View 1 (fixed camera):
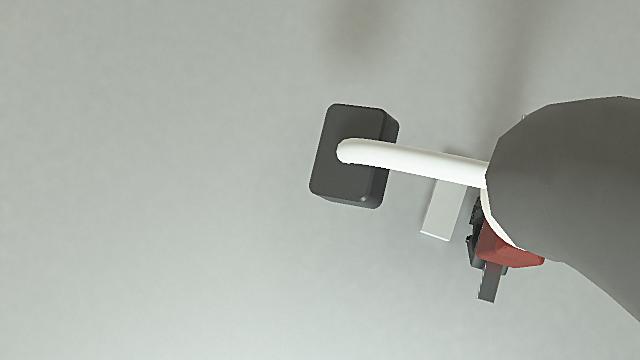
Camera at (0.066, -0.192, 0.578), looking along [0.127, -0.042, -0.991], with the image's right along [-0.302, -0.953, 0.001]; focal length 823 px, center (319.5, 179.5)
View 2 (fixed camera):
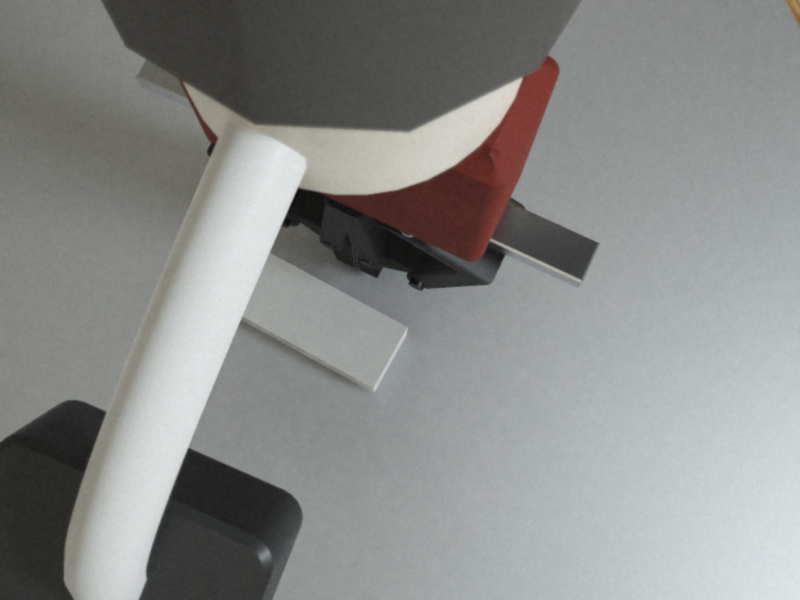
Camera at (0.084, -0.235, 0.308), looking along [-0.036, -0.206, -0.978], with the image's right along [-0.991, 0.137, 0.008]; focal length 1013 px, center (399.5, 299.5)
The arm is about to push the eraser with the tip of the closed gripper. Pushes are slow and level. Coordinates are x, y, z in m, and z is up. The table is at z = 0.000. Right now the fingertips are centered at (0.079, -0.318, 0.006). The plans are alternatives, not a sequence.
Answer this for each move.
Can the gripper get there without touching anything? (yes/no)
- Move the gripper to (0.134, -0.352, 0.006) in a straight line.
yes
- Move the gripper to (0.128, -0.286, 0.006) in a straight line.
no
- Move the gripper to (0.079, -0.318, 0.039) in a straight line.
yes
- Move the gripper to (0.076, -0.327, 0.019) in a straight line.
yes
